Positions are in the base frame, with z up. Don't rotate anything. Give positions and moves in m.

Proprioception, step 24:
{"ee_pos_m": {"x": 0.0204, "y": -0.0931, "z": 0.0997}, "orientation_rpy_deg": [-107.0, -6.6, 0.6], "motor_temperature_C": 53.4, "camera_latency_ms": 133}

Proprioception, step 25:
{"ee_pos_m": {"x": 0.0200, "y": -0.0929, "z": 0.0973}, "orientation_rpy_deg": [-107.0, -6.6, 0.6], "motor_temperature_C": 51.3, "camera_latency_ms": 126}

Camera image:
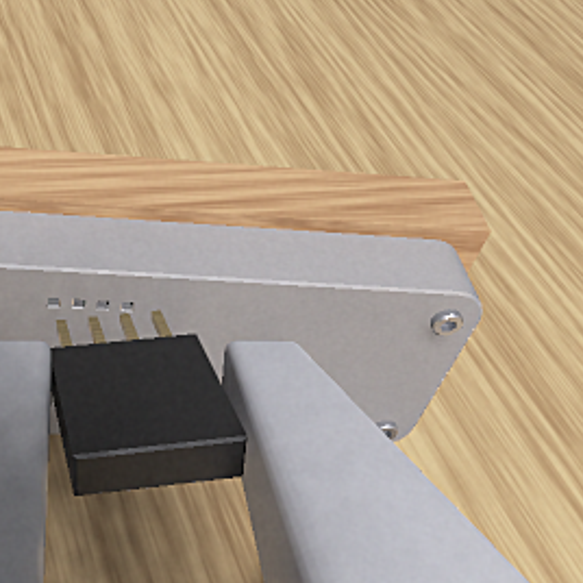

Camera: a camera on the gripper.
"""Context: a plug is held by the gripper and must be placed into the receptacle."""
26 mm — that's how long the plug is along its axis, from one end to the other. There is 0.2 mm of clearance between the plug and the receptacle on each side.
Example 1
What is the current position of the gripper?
{"x": 0.0200, "y": -0.0929, "z": 0.0973}
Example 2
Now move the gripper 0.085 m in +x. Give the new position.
{"x": 0.1050, "y": -0.0929, "z": 0.0973}
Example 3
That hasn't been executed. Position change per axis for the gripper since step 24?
{"x": -0.0004, "y": 0.0002, "z": -0.0024}
